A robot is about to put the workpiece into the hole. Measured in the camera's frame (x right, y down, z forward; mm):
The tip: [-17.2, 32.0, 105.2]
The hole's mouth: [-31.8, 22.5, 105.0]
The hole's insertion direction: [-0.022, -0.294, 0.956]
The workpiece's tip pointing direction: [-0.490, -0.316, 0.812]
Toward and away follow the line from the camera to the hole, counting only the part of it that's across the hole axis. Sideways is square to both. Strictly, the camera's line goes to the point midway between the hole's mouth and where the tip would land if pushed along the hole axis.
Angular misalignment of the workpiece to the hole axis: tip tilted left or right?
Left
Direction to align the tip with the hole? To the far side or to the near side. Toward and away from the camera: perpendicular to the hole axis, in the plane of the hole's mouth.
Near side
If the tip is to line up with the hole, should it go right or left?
Left
